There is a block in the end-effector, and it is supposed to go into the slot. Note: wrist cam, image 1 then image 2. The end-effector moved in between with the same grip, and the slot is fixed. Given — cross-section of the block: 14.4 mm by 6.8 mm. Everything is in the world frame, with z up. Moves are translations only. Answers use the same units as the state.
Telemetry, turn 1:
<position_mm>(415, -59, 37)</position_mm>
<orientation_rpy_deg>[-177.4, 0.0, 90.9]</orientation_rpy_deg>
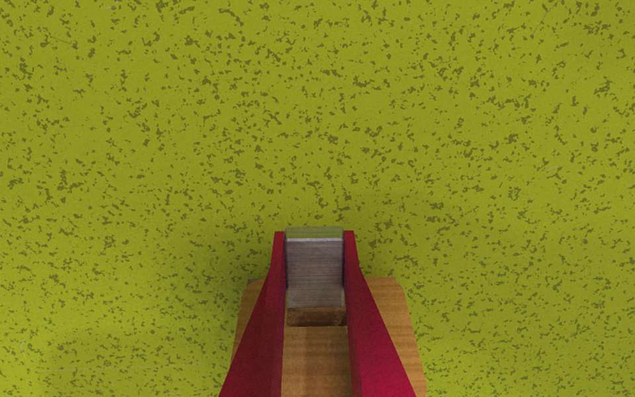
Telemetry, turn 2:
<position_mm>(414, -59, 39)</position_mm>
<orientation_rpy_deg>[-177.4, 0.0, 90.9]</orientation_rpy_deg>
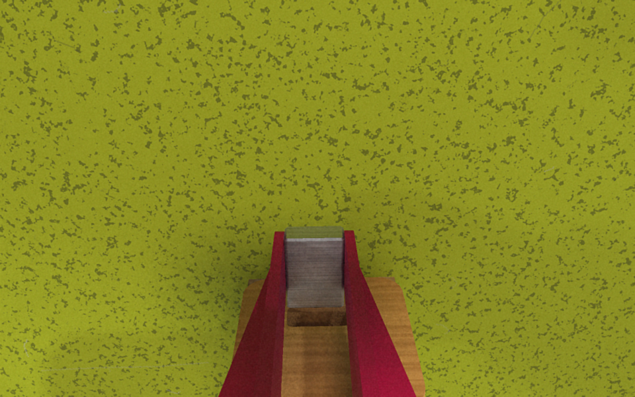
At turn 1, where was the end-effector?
(415, -59, 37)
